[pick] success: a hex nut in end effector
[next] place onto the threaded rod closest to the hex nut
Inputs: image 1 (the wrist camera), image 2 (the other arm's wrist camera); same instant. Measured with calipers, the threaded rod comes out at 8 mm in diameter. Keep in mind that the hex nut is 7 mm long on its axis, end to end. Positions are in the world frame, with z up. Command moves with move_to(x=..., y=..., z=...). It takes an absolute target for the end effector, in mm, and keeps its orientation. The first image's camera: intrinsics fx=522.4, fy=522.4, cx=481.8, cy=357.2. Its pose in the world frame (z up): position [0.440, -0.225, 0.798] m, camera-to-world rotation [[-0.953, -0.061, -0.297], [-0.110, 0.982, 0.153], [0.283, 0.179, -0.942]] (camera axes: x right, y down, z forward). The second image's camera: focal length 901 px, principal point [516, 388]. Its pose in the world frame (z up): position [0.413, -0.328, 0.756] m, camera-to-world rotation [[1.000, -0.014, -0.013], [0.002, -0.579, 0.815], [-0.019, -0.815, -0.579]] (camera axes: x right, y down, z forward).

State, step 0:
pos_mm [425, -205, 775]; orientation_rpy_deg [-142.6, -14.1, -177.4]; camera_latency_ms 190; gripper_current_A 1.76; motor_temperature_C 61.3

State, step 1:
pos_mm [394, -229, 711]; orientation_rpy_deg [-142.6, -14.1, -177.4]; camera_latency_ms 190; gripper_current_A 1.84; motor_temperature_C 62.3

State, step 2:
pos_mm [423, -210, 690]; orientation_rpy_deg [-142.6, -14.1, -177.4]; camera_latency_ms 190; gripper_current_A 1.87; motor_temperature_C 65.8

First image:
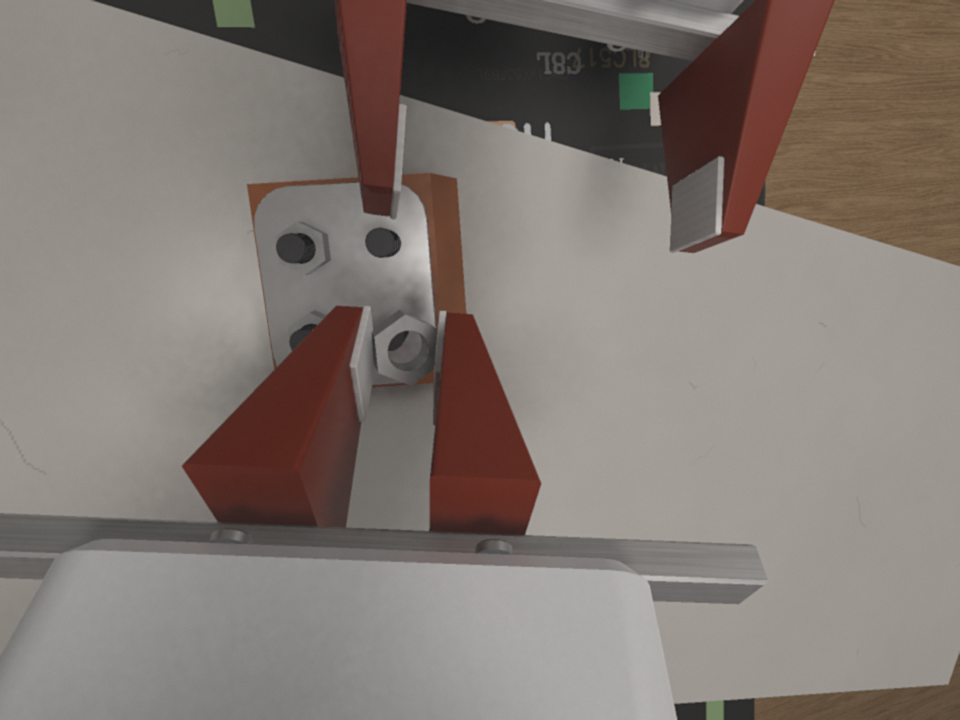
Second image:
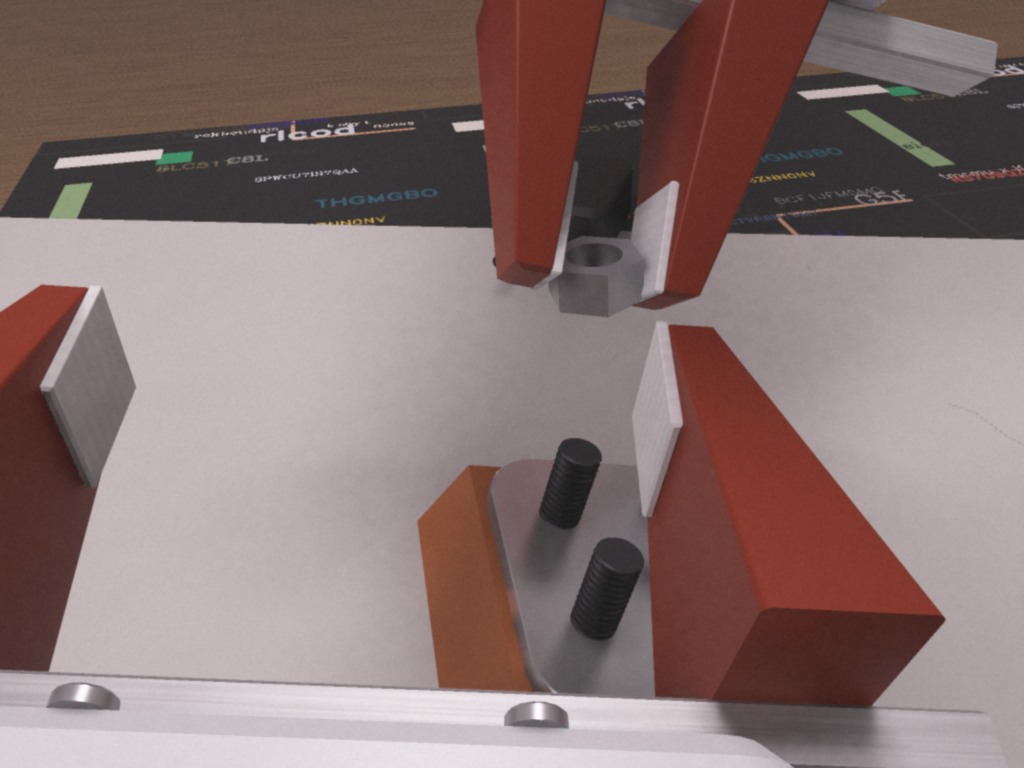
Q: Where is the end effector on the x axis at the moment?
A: 423

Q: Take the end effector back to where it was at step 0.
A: move_to(x=425, y=-205, z=775)

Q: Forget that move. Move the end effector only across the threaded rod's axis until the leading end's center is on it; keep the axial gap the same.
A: move_to(x=429, y=-205, z=688)
